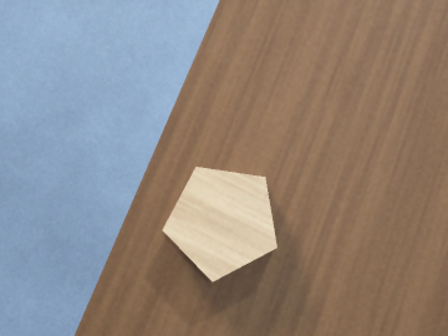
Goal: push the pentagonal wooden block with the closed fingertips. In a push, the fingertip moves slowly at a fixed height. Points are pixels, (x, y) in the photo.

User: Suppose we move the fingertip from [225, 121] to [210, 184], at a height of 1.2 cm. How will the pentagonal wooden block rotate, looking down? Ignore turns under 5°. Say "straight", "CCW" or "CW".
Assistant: CCW

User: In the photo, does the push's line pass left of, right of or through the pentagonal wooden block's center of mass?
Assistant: Left of it

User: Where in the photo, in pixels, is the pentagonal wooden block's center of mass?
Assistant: [224, 220]
